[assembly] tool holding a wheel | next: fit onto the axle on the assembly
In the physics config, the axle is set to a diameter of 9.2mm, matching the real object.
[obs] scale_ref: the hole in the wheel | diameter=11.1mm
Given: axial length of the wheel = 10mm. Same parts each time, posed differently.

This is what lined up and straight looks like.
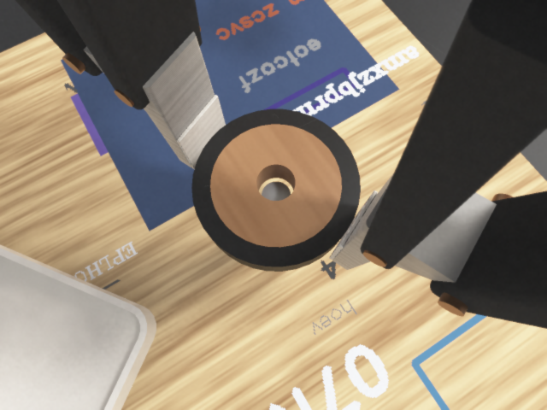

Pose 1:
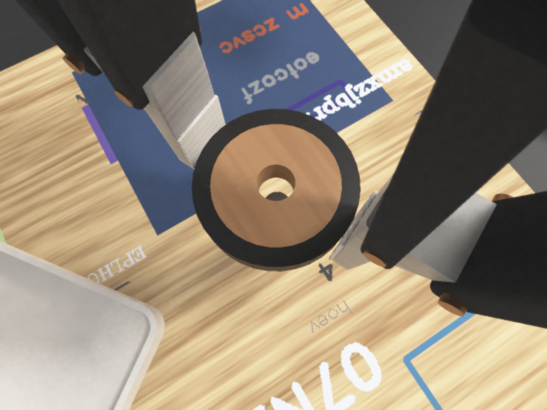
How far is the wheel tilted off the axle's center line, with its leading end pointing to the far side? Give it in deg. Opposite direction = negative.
0
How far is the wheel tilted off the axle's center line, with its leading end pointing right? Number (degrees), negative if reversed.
0
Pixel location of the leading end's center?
[276, 194]
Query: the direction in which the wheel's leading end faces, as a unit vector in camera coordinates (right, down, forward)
[0.01, 0.30, 0.96]
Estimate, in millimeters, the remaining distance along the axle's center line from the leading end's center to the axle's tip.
11 mm

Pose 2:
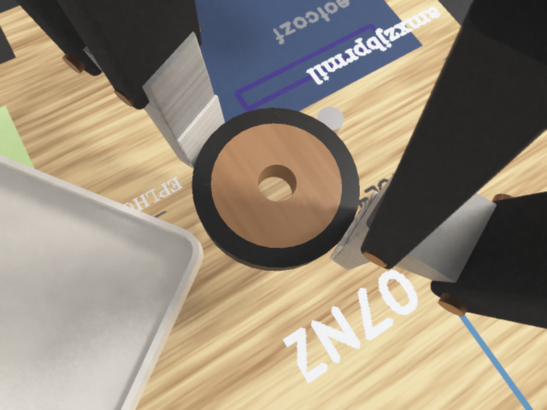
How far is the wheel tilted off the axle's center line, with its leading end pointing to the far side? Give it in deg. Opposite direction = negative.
0
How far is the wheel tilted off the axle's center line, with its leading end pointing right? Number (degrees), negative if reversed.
-3
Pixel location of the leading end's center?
[274, 193]
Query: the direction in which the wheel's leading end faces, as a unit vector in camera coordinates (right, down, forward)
[-0.08, 0.27, 0.96]
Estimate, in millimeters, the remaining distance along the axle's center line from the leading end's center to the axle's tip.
3 mm

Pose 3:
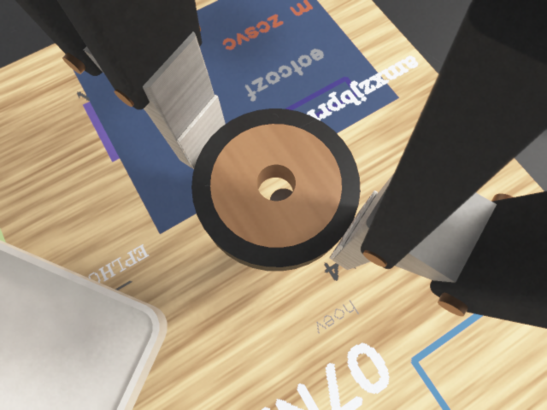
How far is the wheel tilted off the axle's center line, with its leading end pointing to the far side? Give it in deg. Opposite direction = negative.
1
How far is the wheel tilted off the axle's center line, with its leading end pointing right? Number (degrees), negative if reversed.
-1
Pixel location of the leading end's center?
[275, 194]
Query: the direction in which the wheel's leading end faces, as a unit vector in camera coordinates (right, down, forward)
[-0.01, 0.29, 0.96]
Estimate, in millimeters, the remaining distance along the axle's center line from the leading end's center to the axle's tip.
8 mm

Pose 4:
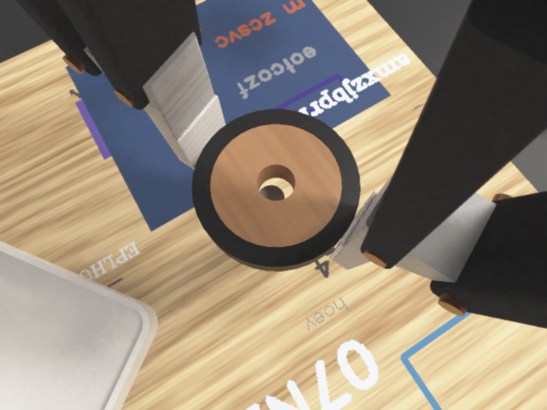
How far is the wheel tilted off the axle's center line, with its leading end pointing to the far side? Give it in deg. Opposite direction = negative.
0
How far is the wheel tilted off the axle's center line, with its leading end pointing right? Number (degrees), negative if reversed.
0
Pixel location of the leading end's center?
[276, 194]
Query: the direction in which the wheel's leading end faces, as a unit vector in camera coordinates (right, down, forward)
[0.01, 0.30, 0.95]
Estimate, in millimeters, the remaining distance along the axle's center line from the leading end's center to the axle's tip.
8 mm

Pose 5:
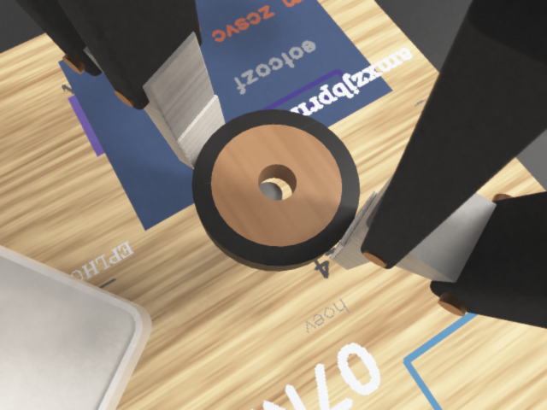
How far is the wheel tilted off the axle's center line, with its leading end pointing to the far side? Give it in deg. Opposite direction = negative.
-1
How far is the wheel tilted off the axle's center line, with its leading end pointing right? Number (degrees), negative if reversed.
-5
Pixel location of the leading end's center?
[274, 194]
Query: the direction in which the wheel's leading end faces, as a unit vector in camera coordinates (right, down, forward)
[-0.08, 0.32, 0.94]
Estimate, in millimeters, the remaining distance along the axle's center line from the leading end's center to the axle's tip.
2 mm

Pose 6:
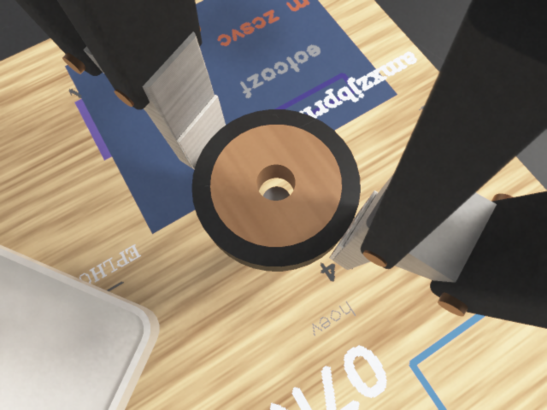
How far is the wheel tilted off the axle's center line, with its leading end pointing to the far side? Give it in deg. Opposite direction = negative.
0
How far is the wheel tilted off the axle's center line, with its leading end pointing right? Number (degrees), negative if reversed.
0
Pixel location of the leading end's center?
[276, 194]
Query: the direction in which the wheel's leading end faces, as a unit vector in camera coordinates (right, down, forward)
[0.02, 0.31, 0.95]
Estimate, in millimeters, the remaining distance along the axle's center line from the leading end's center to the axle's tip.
4 mm
